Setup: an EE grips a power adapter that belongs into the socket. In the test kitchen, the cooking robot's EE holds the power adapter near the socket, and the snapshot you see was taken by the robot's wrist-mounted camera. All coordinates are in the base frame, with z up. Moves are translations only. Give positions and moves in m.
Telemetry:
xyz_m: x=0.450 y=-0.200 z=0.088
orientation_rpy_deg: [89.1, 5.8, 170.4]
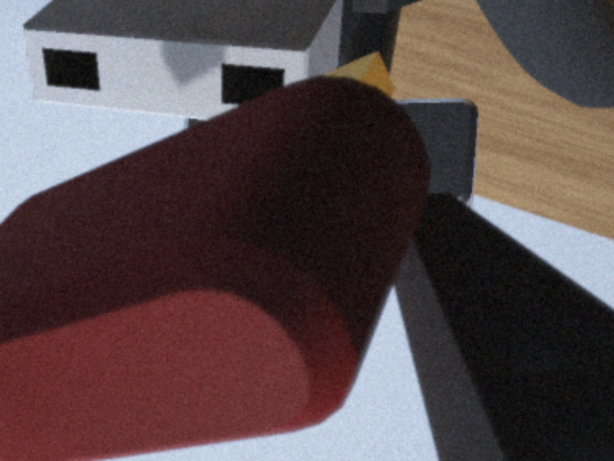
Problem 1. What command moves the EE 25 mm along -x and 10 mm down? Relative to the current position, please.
x=-0.025 y=0.000 z=-0.010
